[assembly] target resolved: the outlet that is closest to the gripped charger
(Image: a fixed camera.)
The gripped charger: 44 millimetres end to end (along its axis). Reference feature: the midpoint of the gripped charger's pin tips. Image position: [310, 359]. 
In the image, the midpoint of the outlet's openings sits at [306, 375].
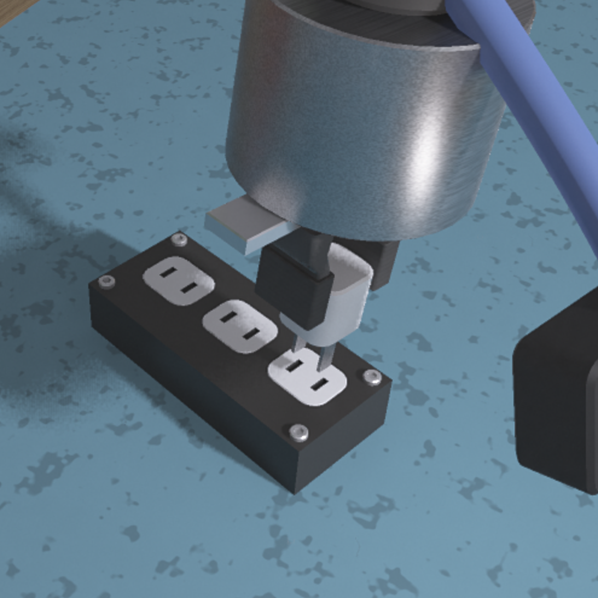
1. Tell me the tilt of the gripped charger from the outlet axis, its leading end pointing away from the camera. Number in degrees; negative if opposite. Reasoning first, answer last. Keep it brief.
Leading end at [310, 359]
30 mm back along its center line: [324, 298]
If it were straight, that would be at [317, 300]
The difference has a component of 3.4 px farther from the camera
At about 1.93 px/mm, that's 3.4 / 1.93 = 1.8 mm
Its rear end leans asin(1.8 / 30) = 3° that way, so its leading end points closer to the camera
=> -3

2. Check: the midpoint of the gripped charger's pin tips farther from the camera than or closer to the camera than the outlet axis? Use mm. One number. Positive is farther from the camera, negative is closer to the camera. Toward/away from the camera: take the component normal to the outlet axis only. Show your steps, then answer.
Leading end at [310, 359], outlet at [306, 375]
Gap along the axis ≈ 8.2 mm
Pushed straight in, it lands at [308, 374]
Its miss has a component of 0.9 px farther from the camera
Scale that way ≈ 1.95 px/mm
Offset = 0.9 / 1.95 = 0.5 mm
=> +0.5

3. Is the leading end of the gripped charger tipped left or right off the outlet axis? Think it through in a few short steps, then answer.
Leading end at [310, 359]
30 mm back along its center line: [324, 298]
If it were straight, that would be at [317, 300]
The difference has a component of 7.1 px right
At about 2.86 px/mm, that's 7.1 / 2.86 = 2.5 mm
Its rear end leans asin(2.5 / 30) = 5° that way, so its leading end points left
=> Left

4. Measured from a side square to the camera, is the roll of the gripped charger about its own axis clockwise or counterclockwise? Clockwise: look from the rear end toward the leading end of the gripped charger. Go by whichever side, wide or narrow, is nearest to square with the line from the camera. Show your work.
Across its leading end, its midline runs from [296, 348] to [324, 370]
Square to the camera, that would run from [291, 354] to [329, 363]
So it's rolled about 34° clockwise
=> Clockwise
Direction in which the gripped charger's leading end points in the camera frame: [-0.09, 0.76, 0.64]
